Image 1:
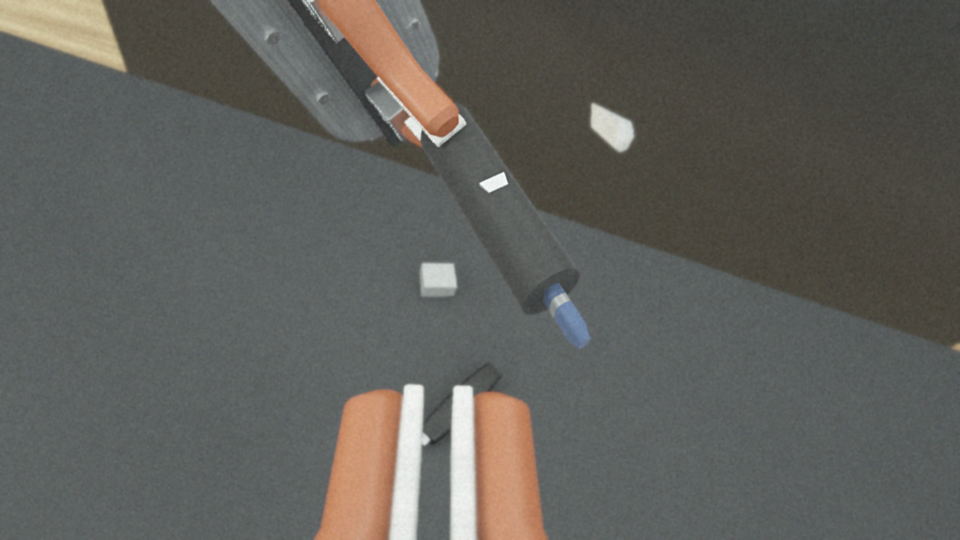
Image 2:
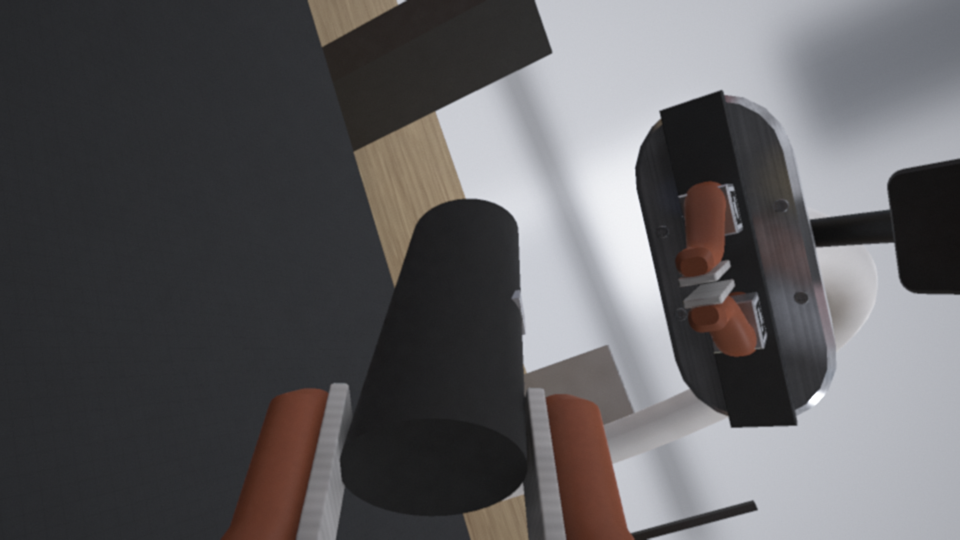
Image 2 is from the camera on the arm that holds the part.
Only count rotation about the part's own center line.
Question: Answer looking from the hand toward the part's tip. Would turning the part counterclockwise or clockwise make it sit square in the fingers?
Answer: clockwise
